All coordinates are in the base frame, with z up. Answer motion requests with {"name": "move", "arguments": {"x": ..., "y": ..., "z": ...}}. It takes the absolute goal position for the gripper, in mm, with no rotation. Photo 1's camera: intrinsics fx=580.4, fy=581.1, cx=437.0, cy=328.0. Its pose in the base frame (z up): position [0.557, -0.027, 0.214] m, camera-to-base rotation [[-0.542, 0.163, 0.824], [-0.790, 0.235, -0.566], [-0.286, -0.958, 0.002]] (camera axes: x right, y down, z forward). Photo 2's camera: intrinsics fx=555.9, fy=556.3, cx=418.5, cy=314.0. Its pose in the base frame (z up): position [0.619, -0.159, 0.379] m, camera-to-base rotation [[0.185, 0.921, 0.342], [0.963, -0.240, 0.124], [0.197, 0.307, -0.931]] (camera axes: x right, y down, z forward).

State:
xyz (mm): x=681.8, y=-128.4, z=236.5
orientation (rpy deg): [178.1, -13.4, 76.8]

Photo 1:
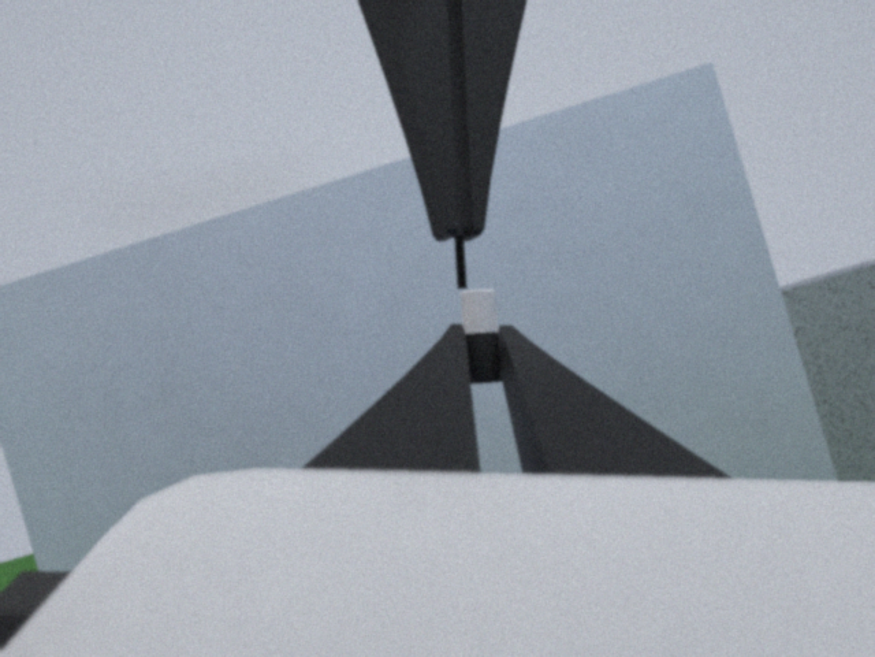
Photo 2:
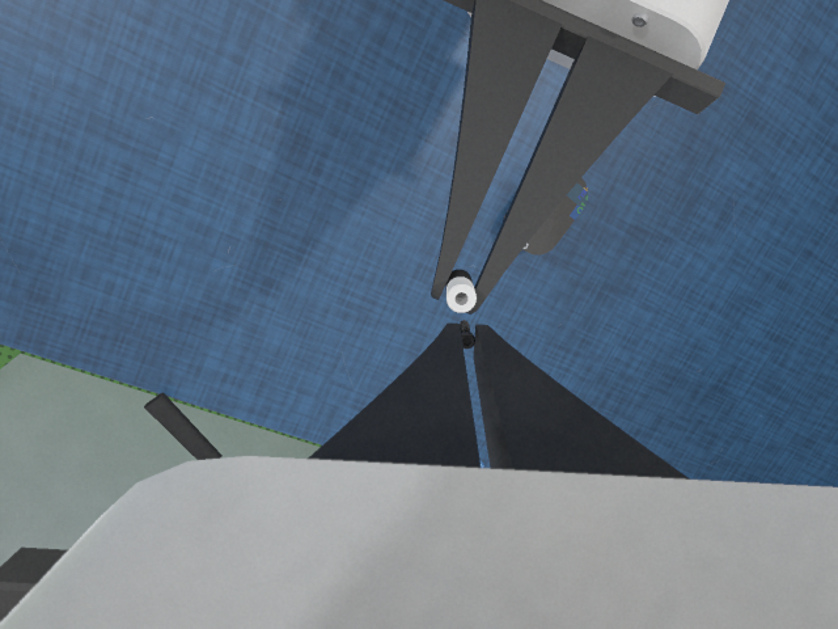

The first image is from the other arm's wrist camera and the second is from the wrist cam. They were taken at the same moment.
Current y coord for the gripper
-128.4
